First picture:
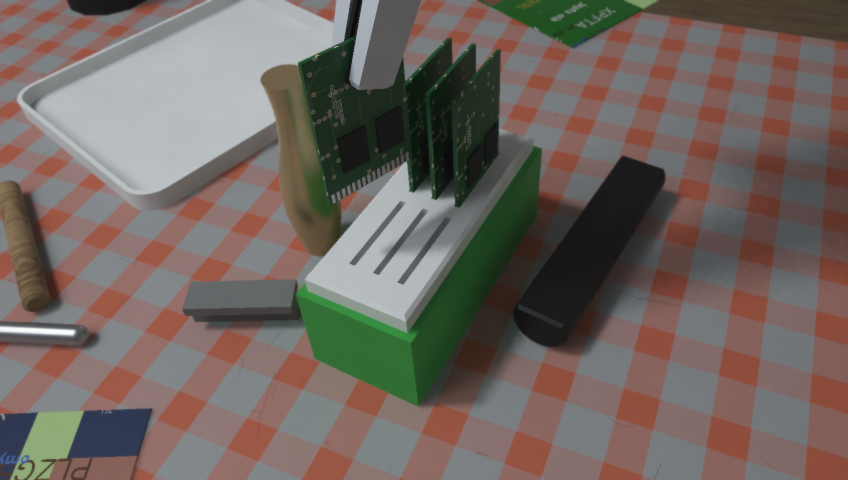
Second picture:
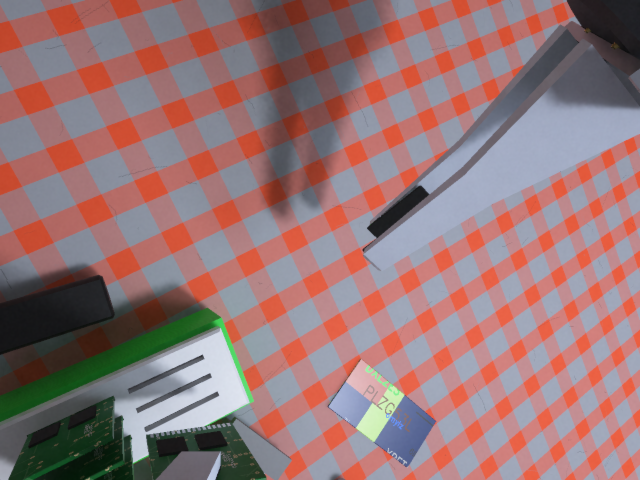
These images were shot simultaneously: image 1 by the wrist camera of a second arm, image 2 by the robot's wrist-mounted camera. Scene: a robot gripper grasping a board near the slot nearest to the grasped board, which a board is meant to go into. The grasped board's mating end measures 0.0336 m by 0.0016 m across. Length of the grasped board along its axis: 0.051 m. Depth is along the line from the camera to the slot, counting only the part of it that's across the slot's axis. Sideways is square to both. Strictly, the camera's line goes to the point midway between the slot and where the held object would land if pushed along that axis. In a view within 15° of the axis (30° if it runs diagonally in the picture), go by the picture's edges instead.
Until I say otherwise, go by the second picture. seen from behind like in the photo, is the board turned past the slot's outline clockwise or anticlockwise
clockwise

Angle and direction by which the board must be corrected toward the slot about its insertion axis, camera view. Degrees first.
21° counterclockwise

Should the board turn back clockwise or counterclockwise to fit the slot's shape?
counterclockwise
